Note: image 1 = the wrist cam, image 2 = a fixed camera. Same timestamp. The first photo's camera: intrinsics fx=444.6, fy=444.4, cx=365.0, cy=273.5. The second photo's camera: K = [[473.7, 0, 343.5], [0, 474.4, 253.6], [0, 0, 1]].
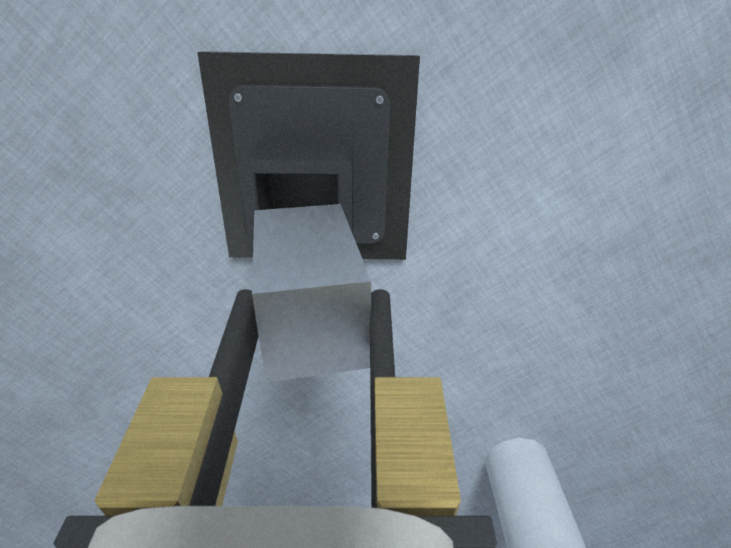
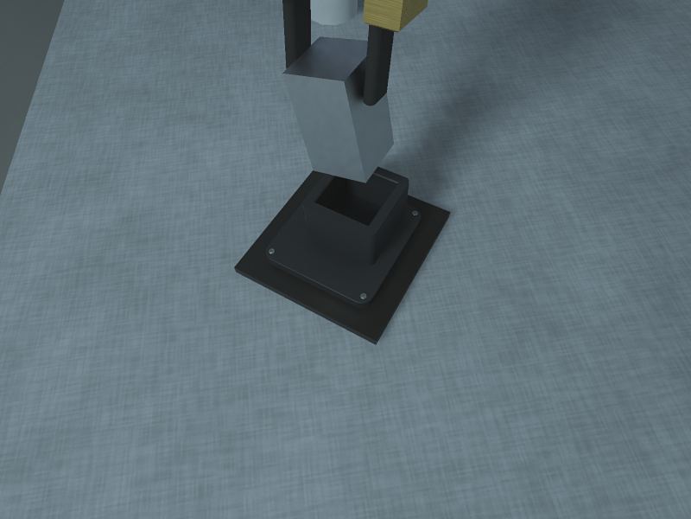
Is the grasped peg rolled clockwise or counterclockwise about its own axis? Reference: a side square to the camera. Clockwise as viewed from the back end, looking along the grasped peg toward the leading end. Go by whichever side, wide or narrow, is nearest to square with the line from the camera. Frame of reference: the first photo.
Clockwise
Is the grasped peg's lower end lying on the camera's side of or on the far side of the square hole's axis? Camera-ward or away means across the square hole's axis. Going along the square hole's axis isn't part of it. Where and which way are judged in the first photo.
Far side
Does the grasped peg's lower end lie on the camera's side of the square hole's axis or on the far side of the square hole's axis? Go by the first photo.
Far side
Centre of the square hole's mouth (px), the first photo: (298, 213)
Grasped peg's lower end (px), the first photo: (301, 245)
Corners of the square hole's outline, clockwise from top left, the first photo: (254, 174), (337, 175), (338, 249), (262, 248)
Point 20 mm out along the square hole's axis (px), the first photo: (292, 230)
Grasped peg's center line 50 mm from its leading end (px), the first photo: (312, 310)
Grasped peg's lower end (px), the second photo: (353, 157)
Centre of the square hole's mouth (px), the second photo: (356, 192)
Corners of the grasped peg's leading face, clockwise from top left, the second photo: (342, 134), (394, 143), (365, 183), (313, 170)
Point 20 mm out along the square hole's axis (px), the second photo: (355, 170)
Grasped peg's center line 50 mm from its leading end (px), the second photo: (336, 81)
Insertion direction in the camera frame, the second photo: [0.04, 0.55, 0.84]
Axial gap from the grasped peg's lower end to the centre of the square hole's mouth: 24.7 mm
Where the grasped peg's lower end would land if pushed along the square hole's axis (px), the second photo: (354, 184)
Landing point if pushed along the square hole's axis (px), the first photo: (307, 223)
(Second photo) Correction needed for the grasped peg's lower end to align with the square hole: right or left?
Right
